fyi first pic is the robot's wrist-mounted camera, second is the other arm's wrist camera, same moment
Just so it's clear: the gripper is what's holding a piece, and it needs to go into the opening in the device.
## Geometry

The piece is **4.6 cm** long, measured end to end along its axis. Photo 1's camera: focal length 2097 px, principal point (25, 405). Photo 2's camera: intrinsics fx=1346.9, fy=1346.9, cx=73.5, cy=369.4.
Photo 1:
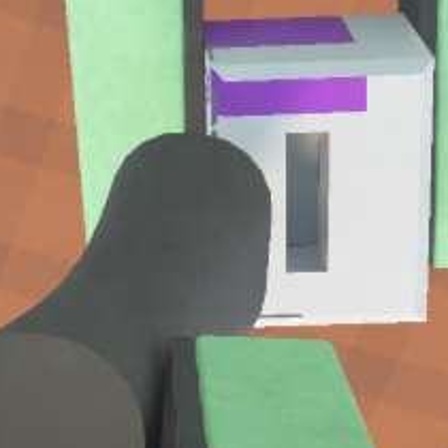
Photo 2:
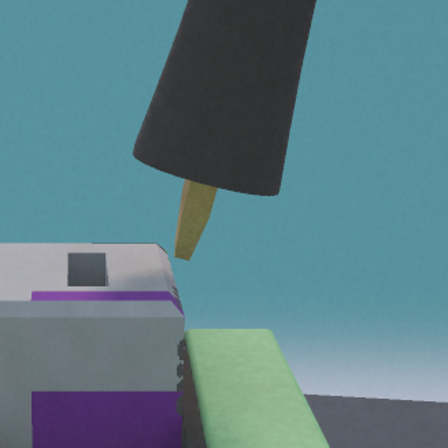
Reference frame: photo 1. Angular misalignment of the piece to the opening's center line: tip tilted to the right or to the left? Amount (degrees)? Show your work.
Tip at (206, 217)
30 mm back along its center line: (108, 367)
If it were straight, that would be at (235, 371)
The difference has a component of 121.8 px to the left
At about 17.64 px/mm, that's 121.8 / 17.64 = 6.9 mm
Its rear end leans asin(6.9 / 30) = 13° that way, so its tip points to the right
Answer: right, 13°
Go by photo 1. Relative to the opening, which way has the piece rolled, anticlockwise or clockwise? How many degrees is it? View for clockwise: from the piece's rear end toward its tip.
clockwise, 5°
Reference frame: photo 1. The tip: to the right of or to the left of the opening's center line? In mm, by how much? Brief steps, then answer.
Tip at (206, 217), opening at (307, 203)
Gap along the axis ≈ 1.3 mm
Pushed straight in, it lands at (205, 212)
Its miss has a component of 100.9 px to the left
Scale that way ≈ 14.36 px/mm
Offset = 100.9 / 14.36 = 7.0 mm
Answer: left, 7.0 mm
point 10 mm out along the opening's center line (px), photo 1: (322, 246)
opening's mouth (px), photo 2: (87, 268)
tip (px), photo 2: (181, 250)
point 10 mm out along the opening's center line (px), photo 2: (87, 136)
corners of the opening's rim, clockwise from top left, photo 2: (67, 252), (105, 252), (108, 286), (67, 286)
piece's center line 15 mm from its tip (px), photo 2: (236, 54)
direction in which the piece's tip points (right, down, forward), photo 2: [-0.24, 0.92, 0.32]
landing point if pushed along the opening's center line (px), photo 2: (181, 267)
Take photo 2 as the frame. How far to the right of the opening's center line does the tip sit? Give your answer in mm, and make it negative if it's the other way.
7.1
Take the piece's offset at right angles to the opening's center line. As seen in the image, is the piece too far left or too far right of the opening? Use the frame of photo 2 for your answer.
Too far right
